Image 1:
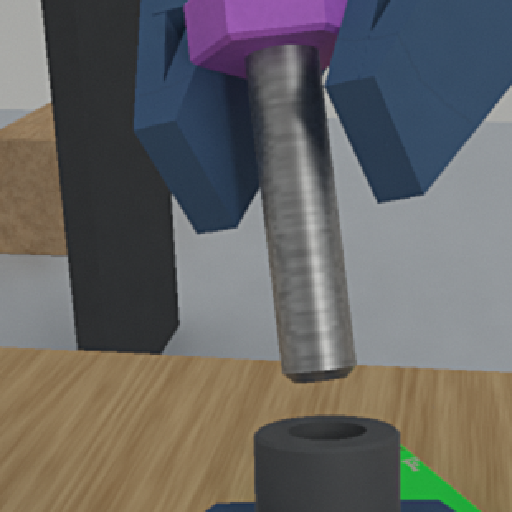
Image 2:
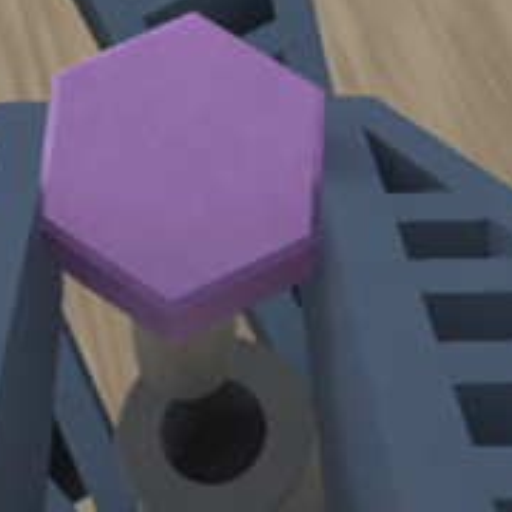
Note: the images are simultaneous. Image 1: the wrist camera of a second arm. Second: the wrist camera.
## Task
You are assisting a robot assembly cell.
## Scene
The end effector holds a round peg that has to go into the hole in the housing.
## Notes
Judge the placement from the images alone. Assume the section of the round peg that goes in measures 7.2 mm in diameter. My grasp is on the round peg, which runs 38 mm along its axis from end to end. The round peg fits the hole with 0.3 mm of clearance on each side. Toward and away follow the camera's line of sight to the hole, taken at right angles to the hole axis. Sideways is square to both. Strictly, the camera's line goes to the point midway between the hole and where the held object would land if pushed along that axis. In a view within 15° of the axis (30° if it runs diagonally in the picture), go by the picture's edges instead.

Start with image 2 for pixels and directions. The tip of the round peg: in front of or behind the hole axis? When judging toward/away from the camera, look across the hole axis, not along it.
behind
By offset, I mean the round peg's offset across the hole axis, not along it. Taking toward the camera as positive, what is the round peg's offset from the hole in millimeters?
-3.8 mm
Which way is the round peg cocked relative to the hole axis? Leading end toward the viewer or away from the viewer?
away
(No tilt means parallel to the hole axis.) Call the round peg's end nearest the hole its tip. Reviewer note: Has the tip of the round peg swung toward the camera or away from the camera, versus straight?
The tip has swung 8° away from the camera.
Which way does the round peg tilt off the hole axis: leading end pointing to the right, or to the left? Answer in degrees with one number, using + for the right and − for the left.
-6
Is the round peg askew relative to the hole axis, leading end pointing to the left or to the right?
left
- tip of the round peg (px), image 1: (320, 380)
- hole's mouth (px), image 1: (327, 430)
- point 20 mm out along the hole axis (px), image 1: (324, 230)
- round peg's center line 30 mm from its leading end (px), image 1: (283, 70)
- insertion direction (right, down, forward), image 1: [0.01, 0.99, 0.13]
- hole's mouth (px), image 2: (213, 429)
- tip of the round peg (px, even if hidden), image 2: (185, 353)
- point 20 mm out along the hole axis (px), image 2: (166, 325)
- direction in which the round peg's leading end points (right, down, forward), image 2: [-0.01, 0.54, 0.84]
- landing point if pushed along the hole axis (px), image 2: (197, 382)
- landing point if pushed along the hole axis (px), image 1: (321, 439)
